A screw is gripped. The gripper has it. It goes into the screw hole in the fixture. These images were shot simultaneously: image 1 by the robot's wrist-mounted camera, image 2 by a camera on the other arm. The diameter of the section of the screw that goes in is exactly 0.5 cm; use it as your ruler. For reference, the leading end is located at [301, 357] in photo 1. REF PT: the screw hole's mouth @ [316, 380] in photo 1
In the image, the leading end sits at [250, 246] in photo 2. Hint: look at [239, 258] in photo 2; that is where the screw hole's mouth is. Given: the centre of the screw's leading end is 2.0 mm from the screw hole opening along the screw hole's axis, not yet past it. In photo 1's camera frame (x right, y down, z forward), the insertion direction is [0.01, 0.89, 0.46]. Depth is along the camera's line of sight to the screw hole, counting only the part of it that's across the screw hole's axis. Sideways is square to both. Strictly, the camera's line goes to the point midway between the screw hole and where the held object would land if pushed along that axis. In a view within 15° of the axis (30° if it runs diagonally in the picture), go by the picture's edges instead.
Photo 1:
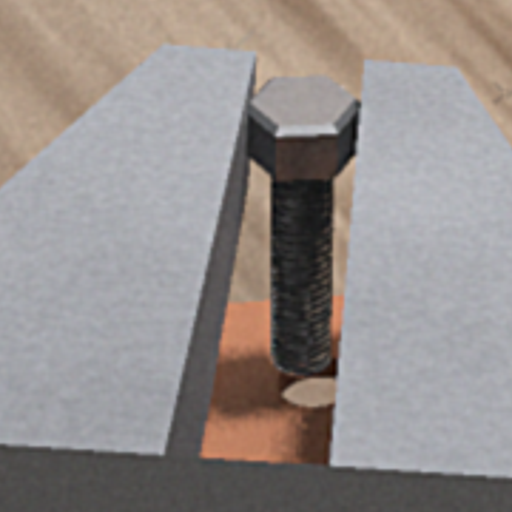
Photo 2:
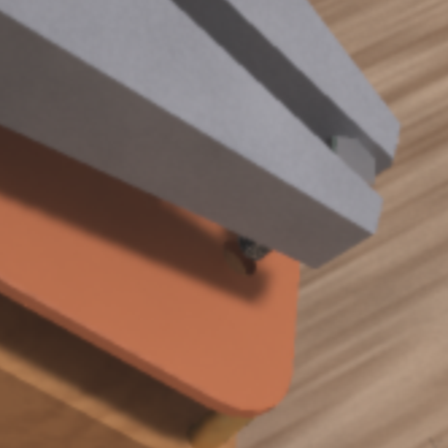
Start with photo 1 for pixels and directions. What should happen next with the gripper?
Tilt the screw's rear end 3 degrees left, pivoting on its leading end. Shift the screw 1.1 mm right. Then slide it straight in.
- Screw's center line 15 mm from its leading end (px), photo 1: [302, 203]
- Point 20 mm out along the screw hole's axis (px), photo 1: [303, 173]
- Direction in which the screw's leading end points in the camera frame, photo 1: [-0.05, 0.89, 0.46]
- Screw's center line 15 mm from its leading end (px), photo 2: [314, 193]
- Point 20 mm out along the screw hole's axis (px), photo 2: [325, 181]
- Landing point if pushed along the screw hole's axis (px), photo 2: [242, 254]
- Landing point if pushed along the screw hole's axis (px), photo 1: [302, 377]
